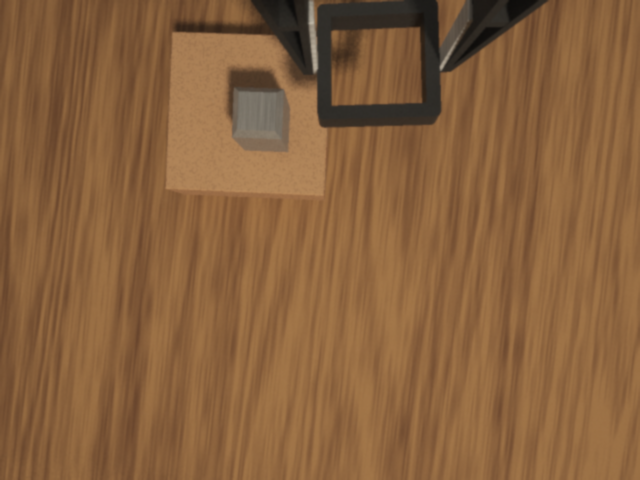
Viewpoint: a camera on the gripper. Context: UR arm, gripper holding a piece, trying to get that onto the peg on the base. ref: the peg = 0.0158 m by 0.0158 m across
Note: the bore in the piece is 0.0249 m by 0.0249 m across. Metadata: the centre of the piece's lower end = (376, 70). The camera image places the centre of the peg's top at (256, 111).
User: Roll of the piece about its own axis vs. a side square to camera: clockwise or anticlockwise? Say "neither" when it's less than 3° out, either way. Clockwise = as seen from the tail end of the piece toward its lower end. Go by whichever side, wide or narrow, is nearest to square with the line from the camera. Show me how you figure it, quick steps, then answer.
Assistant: Across its lower end, its midline runs from (318, 72) to (434, 68)
Square to the camera, that would run from (319, 64) to (434, 77)
So it's rolled about 9° anticlockwise
So: anticlockwise
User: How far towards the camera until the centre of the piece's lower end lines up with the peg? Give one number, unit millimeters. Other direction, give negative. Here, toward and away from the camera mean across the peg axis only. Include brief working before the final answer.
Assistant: Lower end at (376, 70), peg at (256, 111)
Gap along the axis ≈ 10.5 mm
Pushed straight on, it lands at (372, 84)
Its miss has a component of 10.8 px further from the camera
Scale that way ≈ 3.25 px/mm
Offset = 10.8 / 3.25 = 3.3 mm
So: 3.3
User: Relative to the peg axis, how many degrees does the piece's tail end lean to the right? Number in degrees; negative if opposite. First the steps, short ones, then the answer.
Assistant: Lower end at (376, 70)
10 mm back along its center line: (378, 51)
If it were straight, that would be at (380, 55)
The difference has a component of 0.9 px to the left
At about 3.92 px/mm, that's 0.9 / 3.92 = 0.2 mm
Its tail end leans asin(0.2 / 10) = 1° that way, so its lower end points to the right
So: -1
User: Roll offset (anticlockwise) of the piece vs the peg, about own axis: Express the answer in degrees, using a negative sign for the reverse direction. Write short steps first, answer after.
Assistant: Across its lower end, its midline runs from (318, 72) to (434, 68)
Matched to the peg, that would run from (318, 69) to (434, 71)
So it's rolled about 3° anticlockwise
So: 3
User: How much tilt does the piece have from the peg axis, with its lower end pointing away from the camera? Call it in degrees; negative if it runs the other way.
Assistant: -6
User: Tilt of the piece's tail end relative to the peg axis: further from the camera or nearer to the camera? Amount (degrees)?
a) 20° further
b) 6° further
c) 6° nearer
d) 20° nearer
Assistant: b
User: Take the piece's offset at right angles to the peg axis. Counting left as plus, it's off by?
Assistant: -36.4 mm
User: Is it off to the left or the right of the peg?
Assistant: right
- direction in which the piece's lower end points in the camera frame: [0.06, 0.09, 0.99]
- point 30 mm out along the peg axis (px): (233, 72)
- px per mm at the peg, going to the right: 3.2
